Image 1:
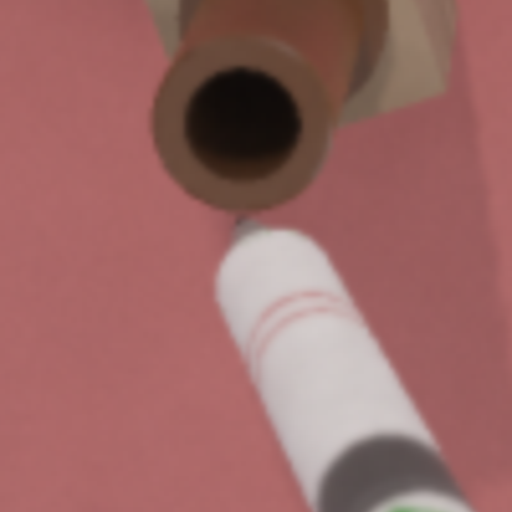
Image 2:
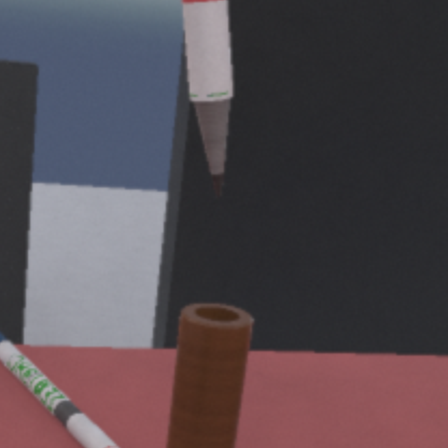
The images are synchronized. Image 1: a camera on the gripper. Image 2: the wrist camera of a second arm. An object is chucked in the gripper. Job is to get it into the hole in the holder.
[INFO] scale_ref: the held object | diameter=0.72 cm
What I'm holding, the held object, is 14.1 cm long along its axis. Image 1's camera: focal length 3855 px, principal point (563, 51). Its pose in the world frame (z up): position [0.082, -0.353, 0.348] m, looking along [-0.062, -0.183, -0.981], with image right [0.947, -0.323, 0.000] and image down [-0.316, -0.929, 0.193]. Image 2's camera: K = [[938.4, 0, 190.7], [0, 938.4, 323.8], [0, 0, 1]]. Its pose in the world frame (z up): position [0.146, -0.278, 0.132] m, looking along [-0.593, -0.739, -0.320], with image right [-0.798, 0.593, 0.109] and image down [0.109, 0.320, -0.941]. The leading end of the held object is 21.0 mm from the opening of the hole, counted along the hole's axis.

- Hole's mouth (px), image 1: (242, 124)
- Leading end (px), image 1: (241, 221)
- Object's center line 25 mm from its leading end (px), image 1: (292, 319)
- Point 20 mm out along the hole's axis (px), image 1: (217, 188)
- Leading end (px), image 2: (219, 196)
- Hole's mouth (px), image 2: (217, 314)
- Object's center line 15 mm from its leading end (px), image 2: (212, 109)
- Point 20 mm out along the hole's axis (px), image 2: (230, 204)
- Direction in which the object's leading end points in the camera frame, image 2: [0.08, 0.92, 0.38]
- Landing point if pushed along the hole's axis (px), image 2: (205, 310)
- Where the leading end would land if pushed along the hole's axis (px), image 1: (265, 151)
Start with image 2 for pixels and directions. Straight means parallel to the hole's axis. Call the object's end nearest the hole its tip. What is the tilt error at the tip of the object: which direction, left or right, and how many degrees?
Right, 11°
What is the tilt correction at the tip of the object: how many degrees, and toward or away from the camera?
4° toward the camera
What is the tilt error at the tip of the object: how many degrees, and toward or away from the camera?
4° away from the camera
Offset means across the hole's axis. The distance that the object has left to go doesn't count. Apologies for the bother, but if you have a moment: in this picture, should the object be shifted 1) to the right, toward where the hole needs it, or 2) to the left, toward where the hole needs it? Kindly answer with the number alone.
1
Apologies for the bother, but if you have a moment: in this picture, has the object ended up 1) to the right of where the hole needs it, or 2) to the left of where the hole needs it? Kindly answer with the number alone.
2
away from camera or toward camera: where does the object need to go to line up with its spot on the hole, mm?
toward camera, 1 mm
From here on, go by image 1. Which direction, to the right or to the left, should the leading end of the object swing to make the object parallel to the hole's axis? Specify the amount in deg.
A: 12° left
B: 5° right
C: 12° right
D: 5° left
C
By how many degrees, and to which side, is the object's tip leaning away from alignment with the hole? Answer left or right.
12 degrees, left
